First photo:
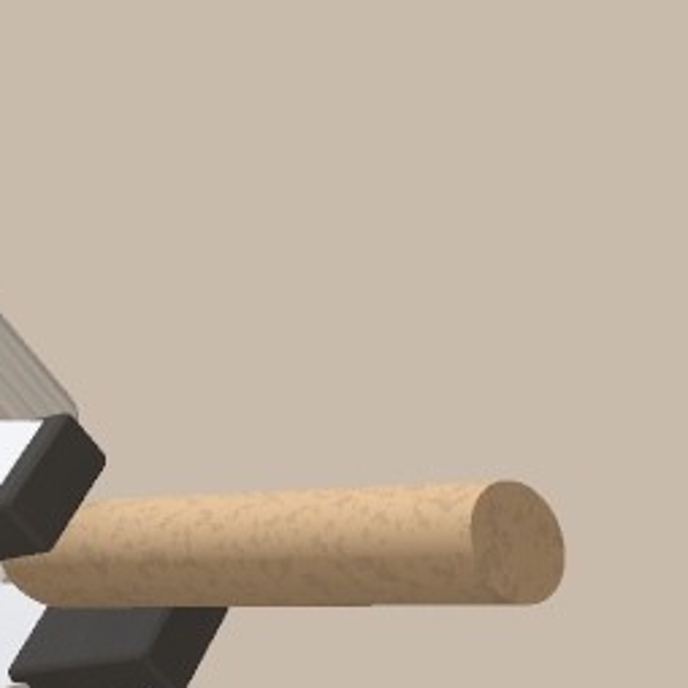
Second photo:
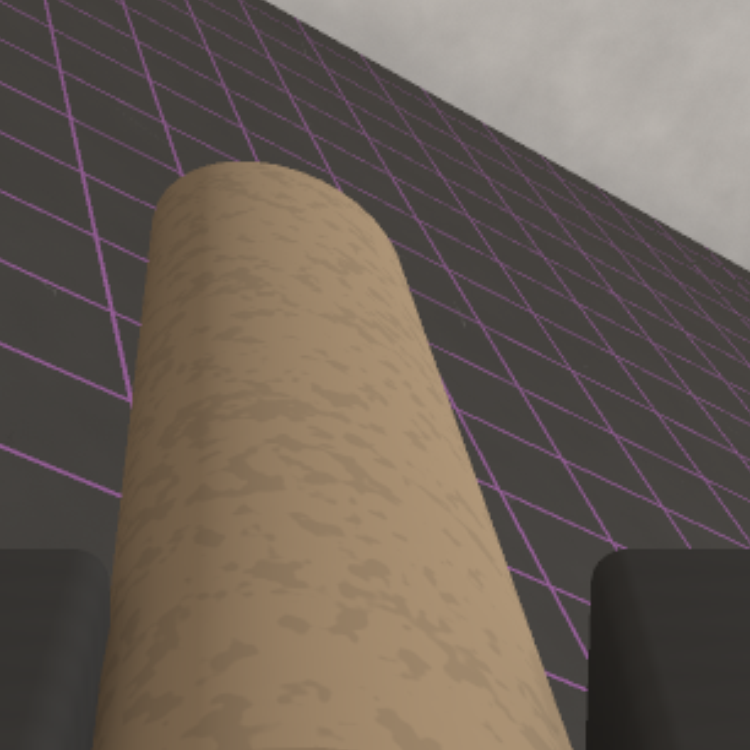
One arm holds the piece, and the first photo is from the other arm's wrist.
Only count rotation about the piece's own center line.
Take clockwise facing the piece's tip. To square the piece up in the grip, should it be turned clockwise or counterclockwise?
clockwise
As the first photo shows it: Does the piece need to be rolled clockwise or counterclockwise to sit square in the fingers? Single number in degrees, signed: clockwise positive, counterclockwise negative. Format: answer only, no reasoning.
+28
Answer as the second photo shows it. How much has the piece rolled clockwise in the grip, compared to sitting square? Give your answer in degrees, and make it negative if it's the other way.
+28
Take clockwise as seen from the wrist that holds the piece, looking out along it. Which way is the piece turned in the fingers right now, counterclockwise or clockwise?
clockwise
